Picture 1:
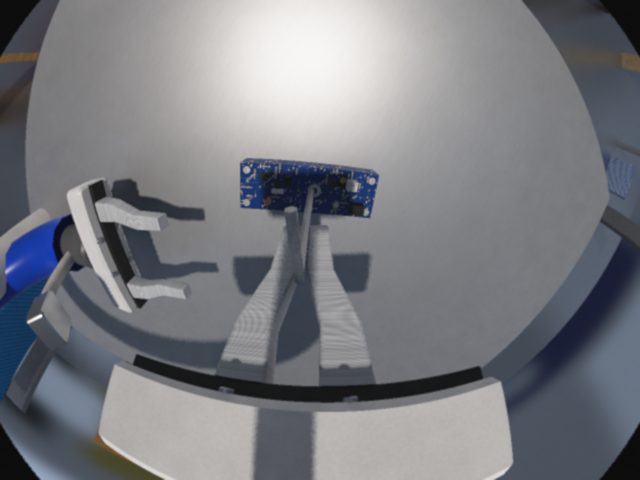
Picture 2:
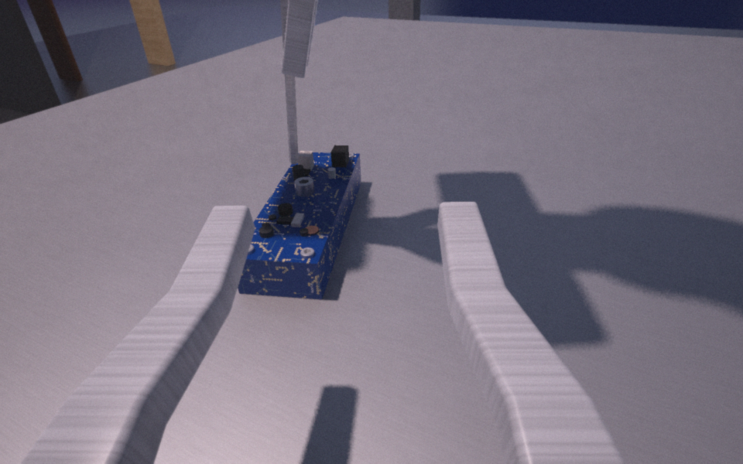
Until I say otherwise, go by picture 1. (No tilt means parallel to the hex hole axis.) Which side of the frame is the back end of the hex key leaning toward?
Left
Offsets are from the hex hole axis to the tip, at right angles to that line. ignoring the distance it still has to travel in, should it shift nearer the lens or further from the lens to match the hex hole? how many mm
further from the lens, 3 mm
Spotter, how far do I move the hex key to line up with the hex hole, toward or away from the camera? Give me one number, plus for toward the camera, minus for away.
-3 mm
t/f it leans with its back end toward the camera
false
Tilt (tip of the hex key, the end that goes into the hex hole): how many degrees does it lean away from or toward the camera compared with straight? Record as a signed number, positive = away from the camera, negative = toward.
-5°
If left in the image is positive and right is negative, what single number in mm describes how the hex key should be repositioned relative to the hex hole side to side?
-2 mm
